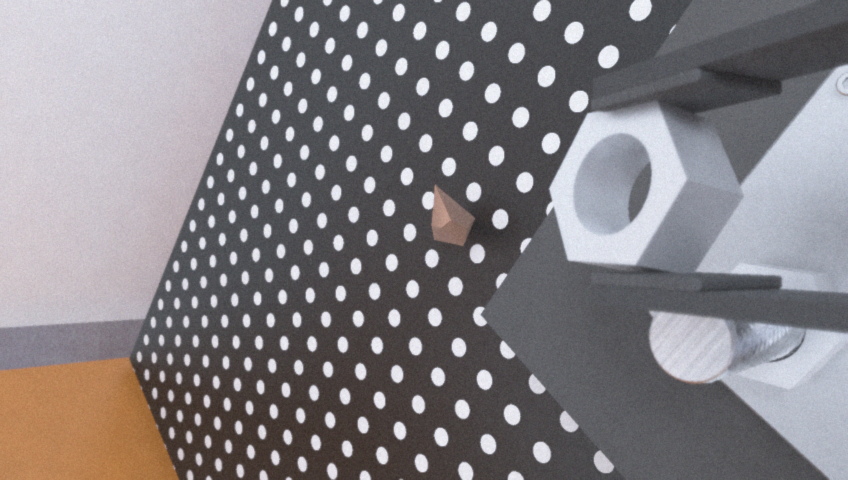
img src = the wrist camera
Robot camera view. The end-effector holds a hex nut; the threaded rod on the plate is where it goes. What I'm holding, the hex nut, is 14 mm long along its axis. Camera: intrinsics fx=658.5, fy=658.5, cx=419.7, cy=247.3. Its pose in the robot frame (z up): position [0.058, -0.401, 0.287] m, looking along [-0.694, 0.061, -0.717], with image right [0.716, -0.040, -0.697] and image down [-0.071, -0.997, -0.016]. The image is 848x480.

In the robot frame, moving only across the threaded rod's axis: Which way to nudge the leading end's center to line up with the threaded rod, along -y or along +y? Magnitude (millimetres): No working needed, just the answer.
-y, 24.9 mm

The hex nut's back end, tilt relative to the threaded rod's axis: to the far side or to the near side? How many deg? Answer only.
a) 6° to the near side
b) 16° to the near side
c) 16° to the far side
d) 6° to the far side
c

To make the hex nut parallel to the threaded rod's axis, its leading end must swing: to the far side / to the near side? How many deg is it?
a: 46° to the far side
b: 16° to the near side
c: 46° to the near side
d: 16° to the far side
d

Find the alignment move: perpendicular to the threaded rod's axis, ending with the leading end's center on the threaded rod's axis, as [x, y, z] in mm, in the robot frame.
[-0.7, -24.9, 0.0]

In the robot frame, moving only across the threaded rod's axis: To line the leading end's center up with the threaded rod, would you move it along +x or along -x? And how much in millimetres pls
-x, 0.7 mm

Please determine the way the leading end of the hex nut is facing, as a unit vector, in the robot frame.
[0.26, -0.15, -0.95]

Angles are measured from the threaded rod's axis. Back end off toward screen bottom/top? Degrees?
Toward screen top, 8°

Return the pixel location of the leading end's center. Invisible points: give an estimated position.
(666, 199)

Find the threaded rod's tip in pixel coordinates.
(689, 340)

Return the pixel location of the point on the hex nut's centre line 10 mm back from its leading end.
(625, 188)

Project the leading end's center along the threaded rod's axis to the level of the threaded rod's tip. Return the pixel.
(684, 202)

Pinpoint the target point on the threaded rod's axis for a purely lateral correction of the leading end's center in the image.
(671, 344)

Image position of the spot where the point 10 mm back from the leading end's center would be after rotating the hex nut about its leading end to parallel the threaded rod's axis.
(639, 195)

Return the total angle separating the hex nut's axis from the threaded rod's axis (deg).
18°
